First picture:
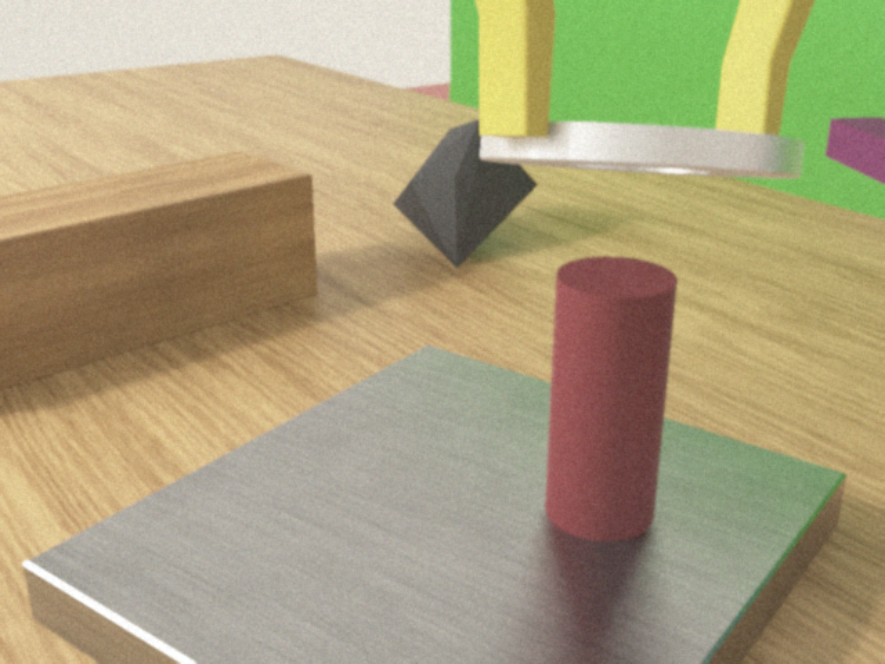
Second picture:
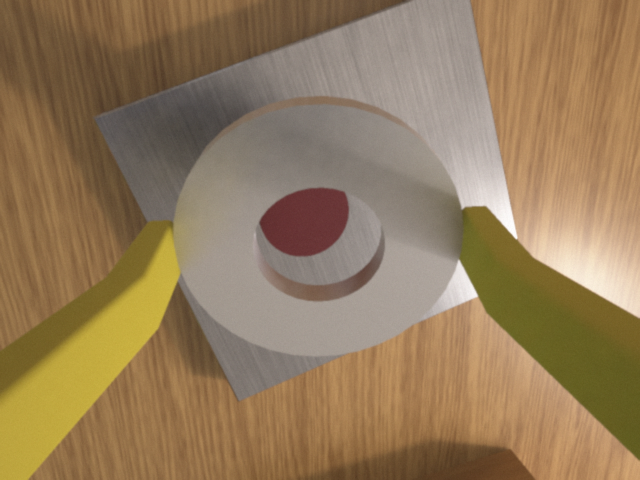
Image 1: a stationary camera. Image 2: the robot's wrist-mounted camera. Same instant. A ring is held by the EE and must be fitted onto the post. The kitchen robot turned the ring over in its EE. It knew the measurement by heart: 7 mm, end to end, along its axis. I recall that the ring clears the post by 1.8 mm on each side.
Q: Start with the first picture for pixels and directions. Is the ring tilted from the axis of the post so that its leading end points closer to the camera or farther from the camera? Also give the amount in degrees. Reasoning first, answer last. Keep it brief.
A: Leading end at [636, 168]
10 mm back along its center line: [640, 117]
If it were straight, that would be at [640, 118]
The difference has a component of 2.8 px farther from the camera
At about 1.04 px/mm, that's 2.8 / 1.04 = 2.7 mm
Its back end leans asin(2.7 / 10) = 16° that way, so its leading end points closer to the camera
Answer: 16 degrees closer
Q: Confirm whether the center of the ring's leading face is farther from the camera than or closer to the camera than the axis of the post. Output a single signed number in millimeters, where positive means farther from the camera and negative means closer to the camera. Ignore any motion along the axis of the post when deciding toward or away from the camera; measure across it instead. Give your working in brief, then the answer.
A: The first picture: leading end at [636, 168], post at [616, 275]
The second picture: leading end at [318, 233], post at [304, 213]
Let g be the gap along the axis, d the offset away from the first picture's camera, and s the offset to the right in the first picture
s ≈ 2.3 mm
In the first picture it looks 21.5 mm out along the axis: 0.94 g + 0.34 d = 21.5
In the second picture it looks -0.1 mm across the axis (right is positive): -0.98 d - 0.2 s = -0.1
Solving: g = 23.0 mm, d = -0.4 mm
Answer: -0.4
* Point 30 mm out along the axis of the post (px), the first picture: [626, 132]
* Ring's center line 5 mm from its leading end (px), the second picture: [319, 244]
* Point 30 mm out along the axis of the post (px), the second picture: [332, 251]
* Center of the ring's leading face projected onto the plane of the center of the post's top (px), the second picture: [299, 207]
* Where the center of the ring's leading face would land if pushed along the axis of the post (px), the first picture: [627, 277]
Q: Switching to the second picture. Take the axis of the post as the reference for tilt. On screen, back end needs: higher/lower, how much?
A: Higher, 11°
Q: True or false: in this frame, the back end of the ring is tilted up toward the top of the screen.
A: False
